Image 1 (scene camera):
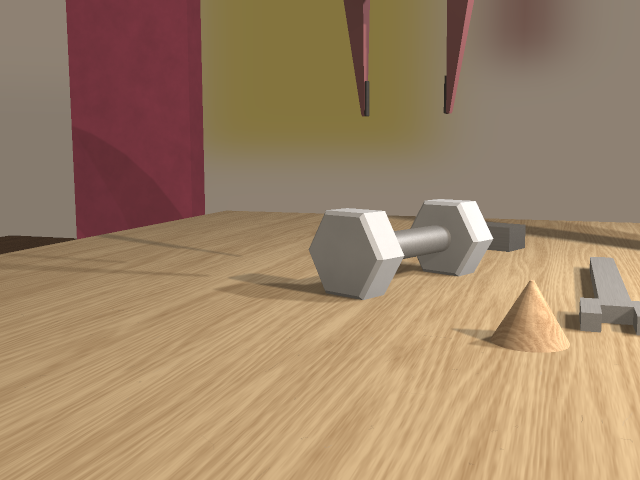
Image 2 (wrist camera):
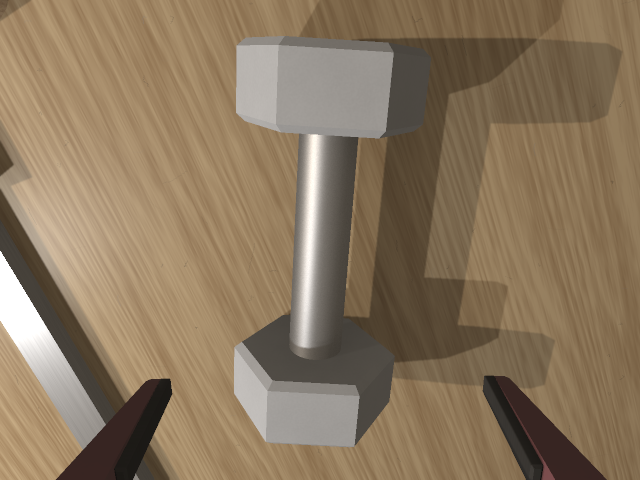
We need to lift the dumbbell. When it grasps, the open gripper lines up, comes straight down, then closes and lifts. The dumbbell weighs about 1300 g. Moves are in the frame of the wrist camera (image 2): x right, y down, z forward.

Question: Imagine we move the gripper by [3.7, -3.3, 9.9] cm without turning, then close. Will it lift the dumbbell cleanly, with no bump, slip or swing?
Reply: No.

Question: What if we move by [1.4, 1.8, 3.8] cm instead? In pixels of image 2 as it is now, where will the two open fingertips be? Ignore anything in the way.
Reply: [252, 409] and [489, 407]

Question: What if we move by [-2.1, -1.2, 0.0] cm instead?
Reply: [82, 333] and [392, 330]

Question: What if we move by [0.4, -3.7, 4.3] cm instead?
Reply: [224, 230] and [453, 227]

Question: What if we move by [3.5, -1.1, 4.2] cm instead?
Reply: [321, 314] and [552, 312]

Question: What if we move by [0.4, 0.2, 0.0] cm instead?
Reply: [189, 393] and [500, 391]

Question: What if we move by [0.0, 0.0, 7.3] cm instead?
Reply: [227, 331] and [421, 329]

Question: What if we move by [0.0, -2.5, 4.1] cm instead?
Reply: [209, 268] and [441, 265]
